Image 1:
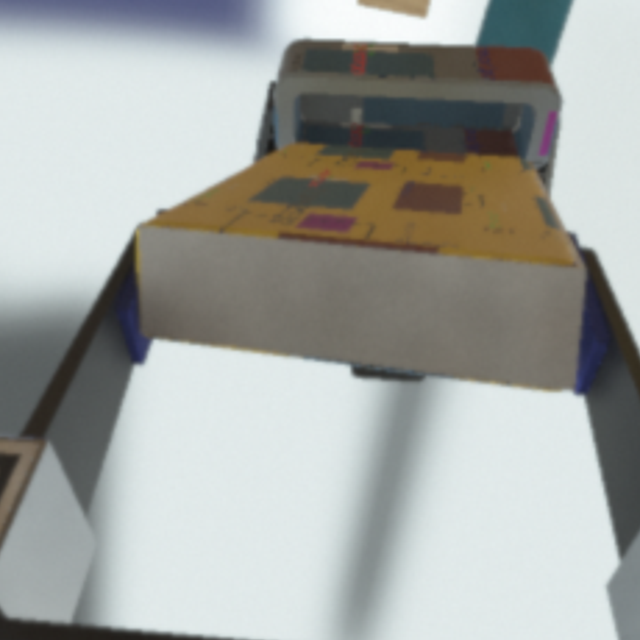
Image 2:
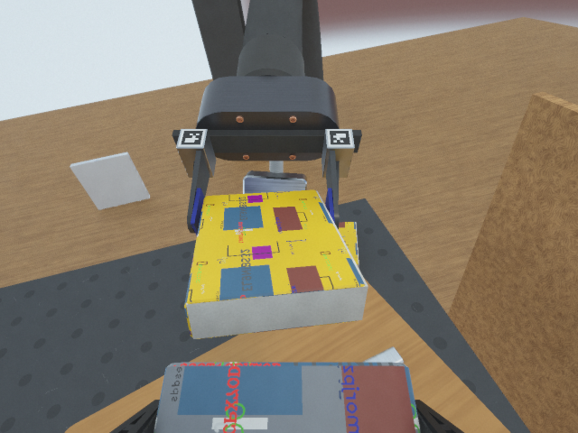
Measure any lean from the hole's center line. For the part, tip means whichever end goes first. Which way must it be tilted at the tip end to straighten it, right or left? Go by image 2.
left
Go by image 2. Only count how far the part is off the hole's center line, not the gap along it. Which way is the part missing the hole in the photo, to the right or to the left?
It's missing it to the left.
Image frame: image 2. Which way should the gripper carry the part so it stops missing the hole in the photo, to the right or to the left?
It should carry it to the right.
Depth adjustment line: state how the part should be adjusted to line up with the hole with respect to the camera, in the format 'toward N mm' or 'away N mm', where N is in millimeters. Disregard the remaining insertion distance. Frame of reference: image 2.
away 6.5 mm
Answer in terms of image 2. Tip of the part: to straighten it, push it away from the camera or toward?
Away
